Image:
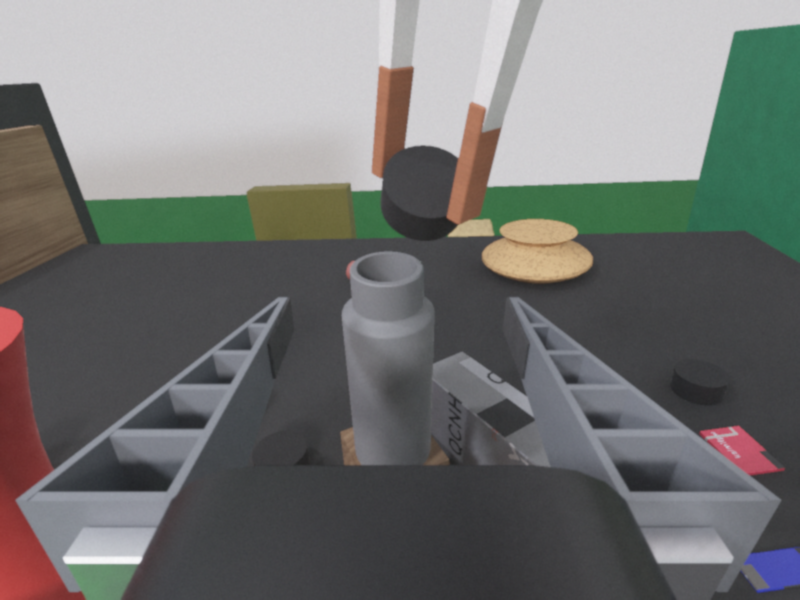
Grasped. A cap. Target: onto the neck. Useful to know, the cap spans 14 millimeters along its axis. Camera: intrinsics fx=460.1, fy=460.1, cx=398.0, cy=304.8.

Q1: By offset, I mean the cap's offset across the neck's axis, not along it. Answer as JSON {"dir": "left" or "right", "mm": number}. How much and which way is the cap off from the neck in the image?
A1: {"dir": "right", "mm": 13.2}
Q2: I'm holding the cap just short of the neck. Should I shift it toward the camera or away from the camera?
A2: I should shift it toward the camera.
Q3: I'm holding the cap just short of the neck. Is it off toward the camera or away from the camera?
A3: It's off away from the camera.
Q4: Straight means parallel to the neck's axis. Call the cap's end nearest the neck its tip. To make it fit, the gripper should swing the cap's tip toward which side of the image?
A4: Right
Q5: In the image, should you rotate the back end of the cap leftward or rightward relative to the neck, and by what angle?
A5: Leftward, 6°
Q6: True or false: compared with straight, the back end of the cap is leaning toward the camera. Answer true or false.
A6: true
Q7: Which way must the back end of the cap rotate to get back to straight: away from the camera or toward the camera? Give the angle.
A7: Away from the camera, 34°
